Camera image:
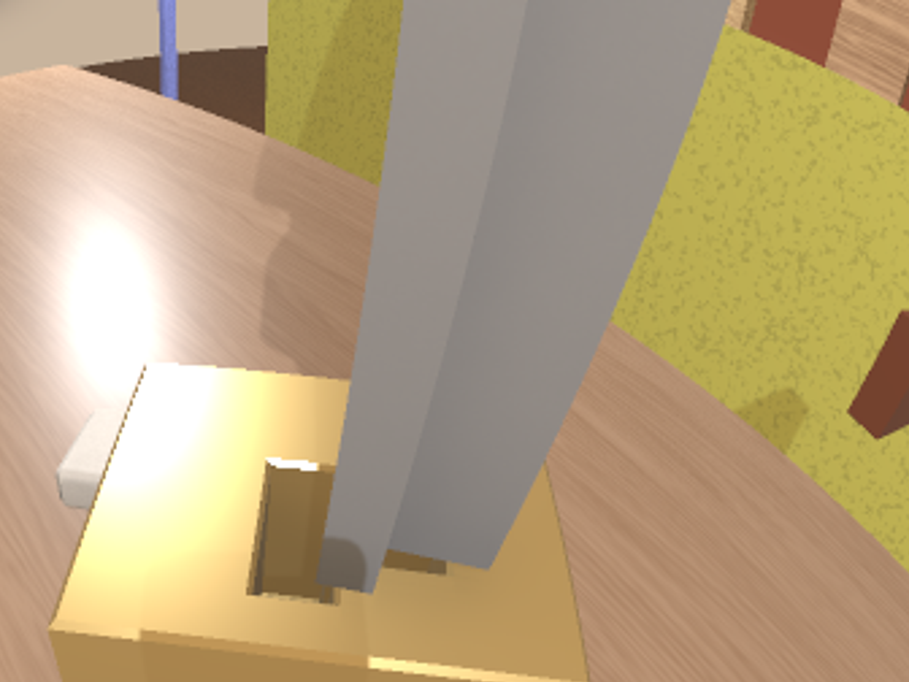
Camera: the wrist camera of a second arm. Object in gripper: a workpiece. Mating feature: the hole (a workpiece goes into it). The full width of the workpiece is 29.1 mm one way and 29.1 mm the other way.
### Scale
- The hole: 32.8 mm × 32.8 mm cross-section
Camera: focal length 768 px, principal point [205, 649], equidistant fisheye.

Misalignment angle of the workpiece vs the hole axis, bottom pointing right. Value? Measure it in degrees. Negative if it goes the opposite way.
-2

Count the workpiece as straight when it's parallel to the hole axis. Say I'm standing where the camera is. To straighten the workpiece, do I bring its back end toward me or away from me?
Away

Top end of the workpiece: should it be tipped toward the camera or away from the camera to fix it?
away

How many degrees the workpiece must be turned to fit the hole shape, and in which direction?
5° counterclockwise

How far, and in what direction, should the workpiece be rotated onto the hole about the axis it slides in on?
5 degrees counterclockwise
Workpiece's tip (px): [410, 529]
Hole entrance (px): [355, 531]
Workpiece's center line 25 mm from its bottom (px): [441, 433]
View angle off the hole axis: 46°
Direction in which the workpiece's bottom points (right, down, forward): [0.03, 0.45, 0.89]
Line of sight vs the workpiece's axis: 38°
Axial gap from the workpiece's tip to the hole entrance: 2.4 mm
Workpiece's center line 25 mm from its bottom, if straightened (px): [439, 414]
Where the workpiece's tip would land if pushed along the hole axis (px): [407, 539]
